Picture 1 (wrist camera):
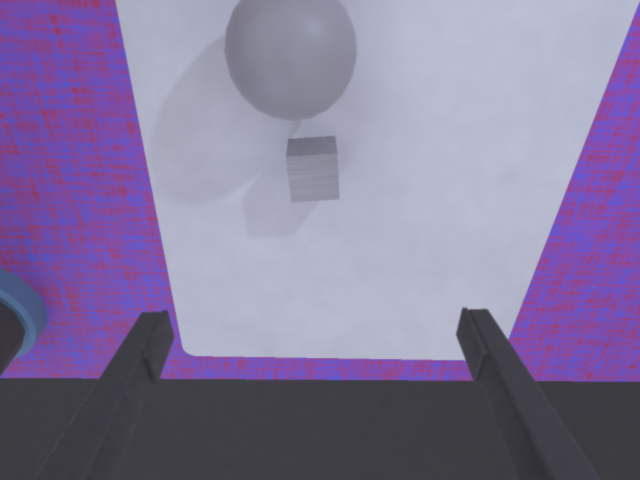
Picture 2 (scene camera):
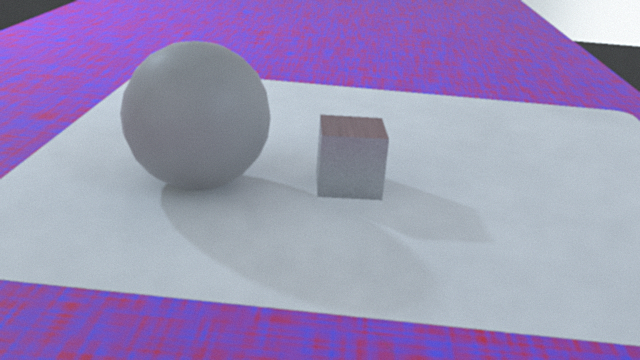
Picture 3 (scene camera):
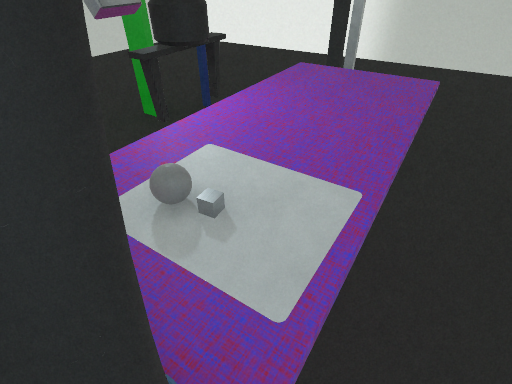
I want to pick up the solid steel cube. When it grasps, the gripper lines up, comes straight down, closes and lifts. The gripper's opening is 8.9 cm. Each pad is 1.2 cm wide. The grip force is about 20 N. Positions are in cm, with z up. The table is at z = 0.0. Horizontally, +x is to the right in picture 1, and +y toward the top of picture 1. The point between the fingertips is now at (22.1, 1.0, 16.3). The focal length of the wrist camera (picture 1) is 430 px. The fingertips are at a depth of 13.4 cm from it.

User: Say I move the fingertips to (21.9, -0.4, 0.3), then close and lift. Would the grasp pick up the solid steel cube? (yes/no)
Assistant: yes

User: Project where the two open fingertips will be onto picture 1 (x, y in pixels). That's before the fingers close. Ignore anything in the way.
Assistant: (241, 161) and (380, 161)

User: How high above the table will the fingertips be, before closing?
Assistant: 0.3 cm
